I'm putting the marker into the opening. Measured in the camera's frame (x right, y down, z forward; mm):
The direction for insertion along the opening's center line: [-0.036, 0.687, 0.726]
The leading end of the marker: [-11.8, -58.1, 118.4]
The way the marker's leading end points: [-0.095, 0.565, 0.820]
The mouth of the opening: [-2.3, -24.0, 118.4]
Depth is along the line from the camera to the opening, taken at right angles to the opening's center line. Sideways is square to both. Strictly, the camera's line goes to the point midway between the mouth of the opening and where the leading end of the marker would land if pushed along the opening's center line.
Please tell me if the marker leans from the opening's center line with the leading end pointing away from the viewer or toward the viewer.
Away
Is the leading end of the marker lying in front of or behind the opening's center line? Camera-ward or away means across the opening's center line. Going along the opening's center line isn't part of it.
Behind
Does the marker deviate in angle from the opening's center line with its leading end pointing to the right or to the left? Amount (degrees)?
Left, 3 degrees
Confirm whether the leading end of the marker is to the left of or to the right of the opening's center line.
Left
